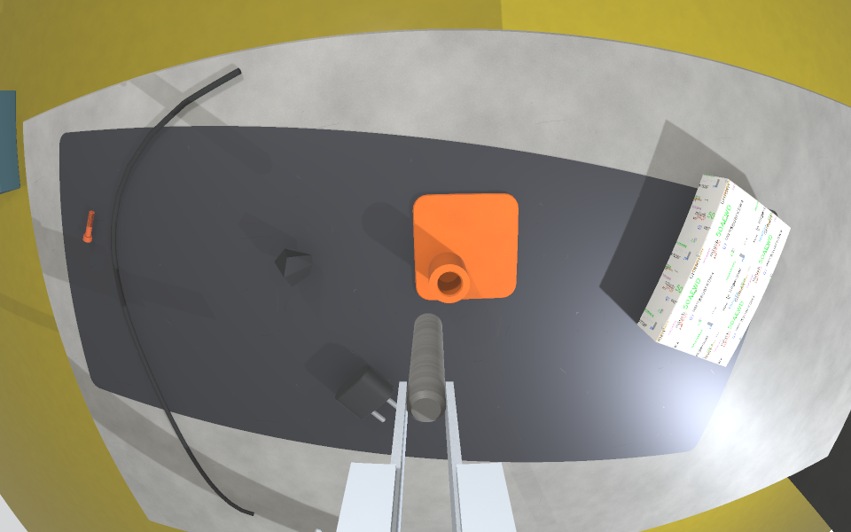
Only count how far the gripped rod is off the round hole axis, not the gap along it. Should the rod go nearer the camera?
Yes
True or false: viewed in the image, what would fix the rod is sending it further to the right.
True
